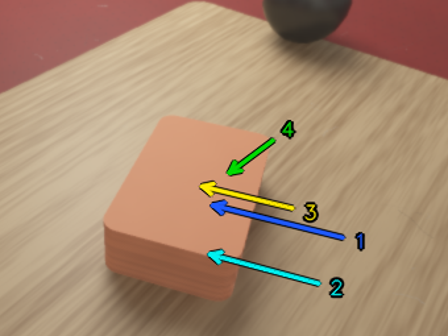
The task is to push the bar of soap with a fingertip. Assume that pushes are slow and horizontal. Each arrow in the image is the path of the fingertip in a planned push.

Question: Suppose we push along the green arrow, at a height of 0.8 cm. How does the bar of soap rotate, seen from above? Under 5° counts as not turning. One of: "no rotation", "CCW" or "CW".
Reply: no rotation
